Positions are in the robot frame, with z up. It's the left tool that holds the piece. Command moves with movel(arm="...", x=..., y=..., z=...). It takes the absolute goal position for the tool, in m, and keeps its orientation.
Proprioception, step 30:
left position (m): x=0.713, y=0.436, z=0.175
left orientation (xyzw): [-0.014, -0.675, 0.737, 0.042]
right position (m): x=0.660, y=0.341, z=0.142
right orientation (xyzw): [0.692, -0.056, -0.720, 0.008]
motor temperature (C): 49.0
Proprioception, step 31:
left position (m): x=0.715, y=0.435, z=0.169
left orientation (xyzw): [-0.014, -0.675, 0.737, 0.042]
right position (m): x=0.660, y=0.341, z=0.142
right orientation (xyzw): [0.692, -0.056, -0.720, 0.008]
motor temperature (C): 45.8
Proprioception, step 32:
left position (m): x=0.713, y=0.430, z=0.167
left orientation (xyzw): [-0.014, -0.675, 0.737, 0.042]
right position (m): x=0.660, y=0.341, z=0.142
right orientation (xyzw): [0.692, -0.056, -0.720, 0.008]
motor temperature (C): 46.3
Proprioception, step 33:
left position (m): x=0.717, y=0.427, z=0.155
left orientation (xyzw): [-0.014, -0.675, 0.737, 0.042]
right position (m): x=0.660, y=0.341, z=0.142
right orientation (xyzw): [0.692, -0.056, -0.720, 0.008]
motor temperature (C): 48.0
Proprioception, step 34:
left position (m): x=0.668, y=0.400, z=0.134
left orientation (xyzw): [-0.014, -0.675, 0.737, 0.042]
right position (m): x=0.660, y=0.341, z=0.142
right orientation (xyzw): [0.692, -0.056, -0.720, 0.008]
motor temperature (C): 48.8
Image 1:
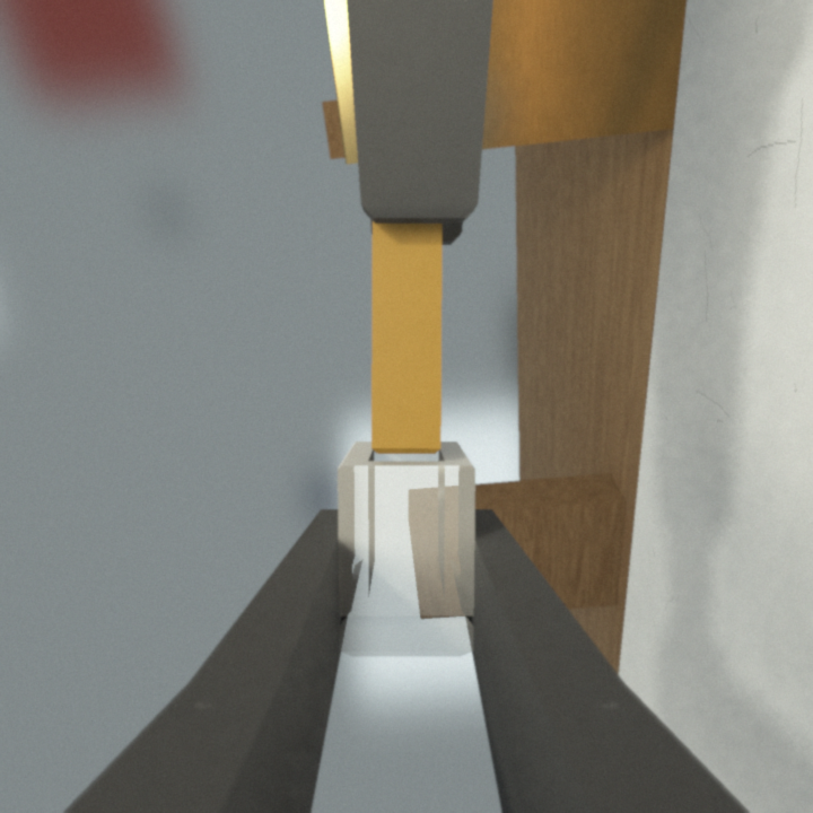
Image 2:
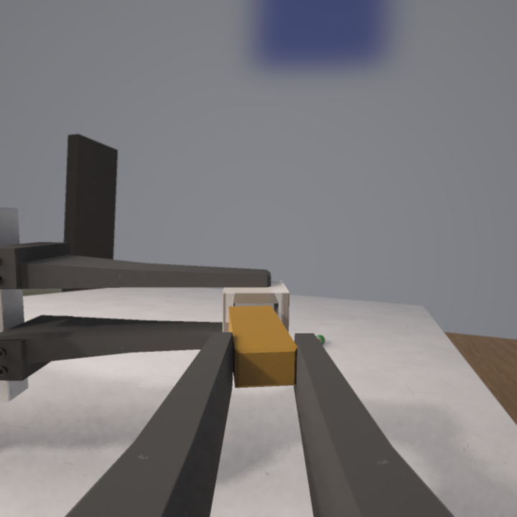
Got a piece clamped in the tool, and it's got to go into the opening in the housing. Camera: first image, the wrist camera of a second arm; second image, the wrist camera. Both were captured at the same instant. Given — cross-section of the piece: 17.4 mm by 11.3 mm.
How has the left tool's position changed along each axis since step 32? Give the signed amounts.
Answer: x=-0.045, y=-0.030, z=-0.033
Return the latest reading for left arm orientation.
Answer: [-0.014, -0.675, 0.737, 0.042]
